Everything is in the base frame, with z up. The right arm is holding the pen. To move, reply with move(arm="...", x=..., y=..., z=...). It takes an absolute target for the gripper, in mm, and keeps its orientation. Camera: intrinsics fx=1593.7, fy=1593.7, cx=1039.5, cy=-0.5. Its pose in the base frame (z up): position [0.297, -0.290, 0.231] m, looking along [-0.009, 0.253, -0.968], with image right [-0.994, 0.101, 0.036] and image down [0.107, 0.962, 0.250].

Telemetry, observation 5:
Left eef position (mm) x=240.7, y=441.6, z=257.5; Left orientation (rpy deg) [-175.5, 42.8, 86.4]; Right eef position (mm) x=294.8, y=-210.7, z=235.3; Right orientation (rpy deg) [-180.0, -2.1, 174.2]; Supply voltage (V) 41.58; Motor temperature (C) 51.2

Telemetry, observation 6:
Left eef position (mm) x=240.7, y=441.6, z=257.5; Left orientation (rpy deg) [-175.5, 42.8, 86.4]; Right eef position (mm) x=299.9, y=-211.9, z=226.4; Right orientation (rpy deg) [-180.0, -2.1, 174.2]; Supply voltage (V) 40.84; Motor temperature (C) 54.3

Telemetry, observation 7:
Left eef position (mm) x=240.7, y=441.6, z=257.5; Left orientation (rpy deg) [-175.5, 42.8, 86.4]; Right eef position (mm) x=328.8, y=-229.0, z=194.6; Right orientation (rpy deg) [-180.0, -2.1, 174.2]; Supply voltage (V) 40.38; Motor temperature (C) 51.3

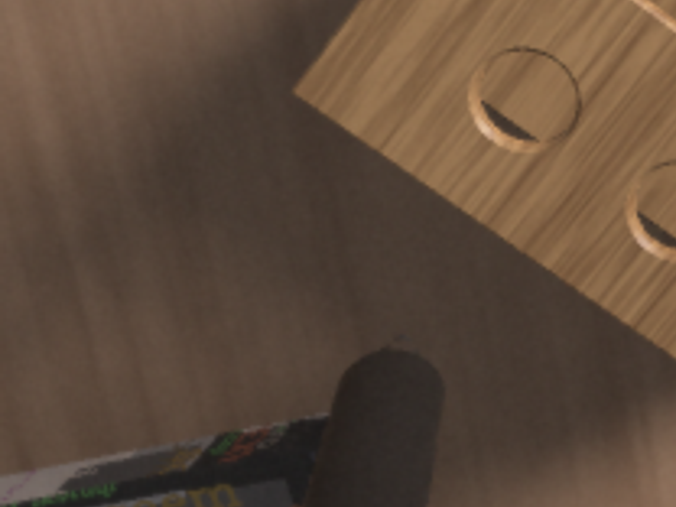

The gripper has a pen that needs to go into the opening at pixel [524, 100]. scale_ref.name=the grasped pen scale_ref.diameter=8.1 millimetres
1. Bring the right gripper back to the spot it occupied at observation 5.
move(arm="right", x=294.8, y=-210.7, z=235.3)
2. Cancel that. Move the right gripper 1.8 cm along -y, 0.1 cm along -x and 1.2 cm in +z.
move(arm="right", x=327.8, y=-247.0, z=206.6)
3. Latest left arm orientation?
[-175.5, 42.8, 86.4]
